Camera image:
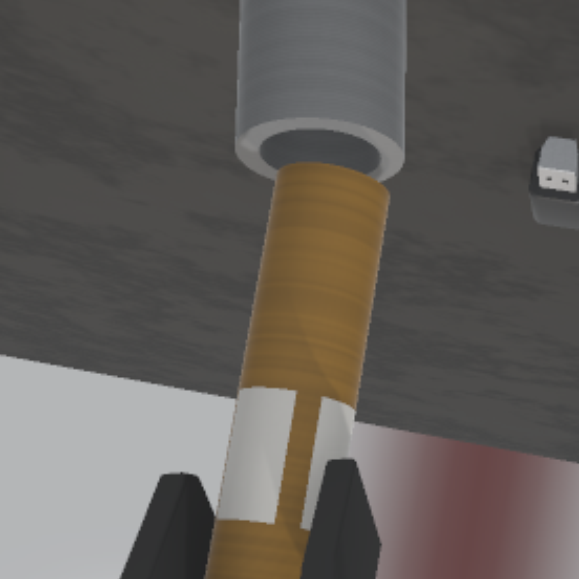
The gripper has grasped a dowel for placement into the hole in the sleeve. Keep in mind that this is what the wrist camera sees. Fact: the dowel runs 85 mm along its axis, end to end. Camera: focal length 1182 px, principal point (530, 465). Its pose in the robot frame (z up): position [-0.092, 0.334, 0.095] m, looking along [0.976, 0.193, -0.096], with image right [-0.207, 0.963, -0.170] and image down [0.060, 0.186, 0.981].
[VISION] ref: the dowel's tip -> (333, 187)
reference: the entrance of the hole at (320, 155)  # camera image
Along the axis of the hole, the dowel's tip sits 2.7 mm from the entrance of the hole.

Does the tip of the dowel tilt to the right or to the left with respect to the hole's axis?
right

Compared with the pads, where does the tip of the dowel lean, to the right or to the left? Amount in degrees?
right, 11°

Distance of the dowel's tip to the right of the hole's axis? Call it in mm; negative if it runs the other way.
1.6

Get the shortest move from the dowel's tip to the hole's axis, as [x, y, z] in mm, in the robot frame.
[-2.6, -1.7, 0.0]

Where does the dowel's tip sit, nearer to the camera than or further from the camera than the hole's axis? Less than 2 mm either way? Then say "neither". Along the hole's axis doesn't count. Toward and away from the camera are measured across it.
further

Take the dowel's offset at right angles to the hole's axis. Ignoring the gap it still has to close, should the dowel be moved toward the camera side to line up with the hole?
Yes

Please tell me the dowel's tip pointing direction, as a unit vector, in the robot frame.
[0.08, -0.02, -1.00]

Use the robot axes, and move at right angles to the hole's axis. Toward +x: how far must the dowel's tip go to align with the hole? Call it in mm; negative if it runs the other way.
-2.6

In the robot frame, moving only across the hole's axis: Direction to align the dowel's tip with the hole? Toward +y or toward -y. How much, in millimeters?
-y, 1.7 mm

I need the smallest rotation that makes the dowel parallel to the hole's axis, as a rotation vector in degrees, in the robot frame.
[-8, -2, -1]

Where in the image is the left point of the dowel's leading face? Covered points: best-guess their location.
(276, 176)

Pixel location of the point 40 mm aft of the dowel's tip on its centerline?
(278, 509)

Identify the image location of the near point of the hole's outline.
(320, 129)

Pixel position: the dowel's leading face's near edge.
(334, 165)

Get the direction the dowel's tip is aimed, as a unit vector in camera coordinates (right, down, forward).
[0.13, -0.98, 0.17]

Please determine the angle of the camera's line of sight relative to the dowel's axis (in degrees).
69°

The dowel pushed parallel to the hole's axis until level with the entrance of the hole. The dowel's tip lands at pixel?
(333, 165)

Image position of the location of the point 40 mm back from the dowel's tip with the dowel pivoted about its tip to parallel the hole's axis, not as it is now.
(326, 512)
